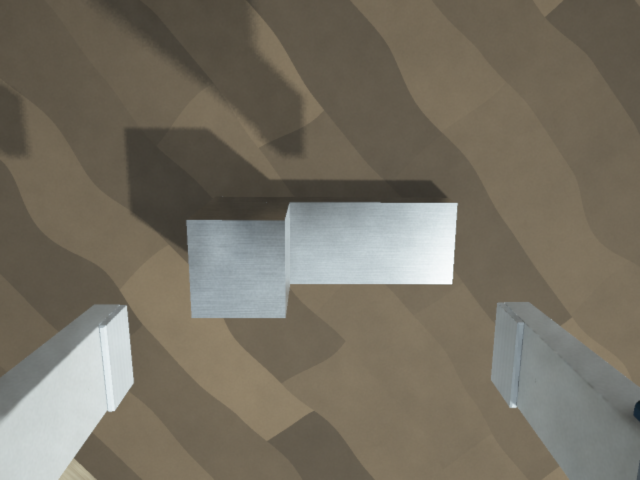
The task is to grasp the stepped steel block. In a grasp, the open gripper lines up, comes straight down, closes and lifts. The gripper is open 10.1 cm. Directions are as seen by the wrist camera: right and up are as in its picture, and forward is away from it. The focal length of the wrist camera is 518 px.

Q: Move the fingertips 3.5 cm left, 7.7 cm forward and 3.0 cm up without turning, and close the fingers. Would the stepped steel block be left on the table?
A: No

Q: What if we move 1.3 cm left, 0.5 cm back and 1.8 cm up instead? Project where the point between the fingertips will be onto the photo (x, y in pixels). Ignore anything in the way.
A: (262, 280)

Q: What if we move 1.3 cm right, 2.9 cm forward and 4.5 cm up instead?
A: (352, 192)

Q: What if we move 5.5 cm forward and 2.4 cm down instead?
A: (313, 377)

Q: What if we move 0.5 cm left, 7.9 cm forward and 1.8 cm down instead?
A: (303, 349)

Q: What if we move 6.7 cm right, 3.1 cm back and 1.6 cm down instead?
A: (619, 442)

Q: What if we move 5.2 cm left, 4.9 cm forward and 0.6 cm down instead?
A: (176, 332)

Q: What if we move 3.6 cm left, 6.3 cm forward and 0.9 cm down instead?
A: (225, 333)

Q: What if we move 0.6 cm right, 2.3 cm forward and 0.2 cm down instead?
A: (333, 333)
